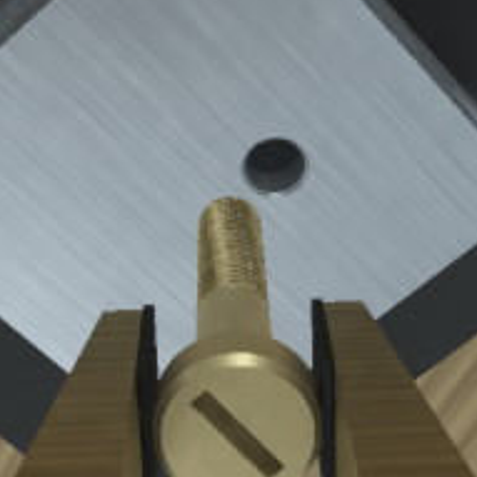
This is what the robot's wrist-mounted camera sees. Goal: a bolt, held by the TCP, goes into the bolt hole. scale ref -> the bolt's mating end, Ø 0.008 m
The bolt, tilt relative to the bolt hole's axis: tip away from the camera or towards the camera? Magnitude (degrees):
Away, 10°

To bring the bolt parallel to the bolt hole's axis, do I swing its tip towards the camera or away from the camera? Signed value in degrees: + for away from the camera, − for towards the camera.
-10

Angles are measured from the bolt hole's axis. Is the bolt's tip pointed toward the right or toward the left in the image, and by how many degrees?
Toward the right, 2°

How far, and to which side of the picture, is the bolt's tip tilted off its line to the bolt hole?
2° to the right

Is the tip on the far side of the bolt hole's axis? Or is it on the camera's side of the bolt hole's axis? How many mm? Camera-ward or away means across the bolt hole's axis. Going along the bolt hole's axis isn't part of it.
Camera's side, 8 mm

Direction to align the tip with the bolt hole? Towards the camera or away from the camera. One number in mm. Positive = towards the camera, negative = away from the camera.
-8

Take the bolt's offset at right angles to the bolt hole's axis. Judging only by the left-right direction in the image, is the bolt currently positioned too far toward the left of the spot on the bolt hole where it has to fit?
Yes

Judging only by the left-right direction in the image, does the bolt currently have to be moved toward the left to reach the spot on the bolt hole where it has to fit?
No

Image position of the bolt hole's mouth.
(275,167)

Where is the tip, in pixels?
(229,224)

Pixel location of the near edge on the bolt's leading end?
(224,196)

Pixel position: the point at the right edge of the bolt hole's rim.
(305,162)

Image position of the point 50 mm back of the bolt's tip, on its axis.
(237,422)

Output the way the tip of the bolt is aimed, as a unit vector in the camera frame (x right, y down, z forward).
[-0.02, -0.32, 0.95]

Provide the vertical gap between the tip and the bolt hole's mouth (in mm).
29 mm

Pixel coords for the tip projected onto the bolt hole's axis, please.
(298,269)

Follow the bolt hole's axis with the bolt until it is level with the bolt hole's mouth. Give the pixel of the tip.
(215,126)
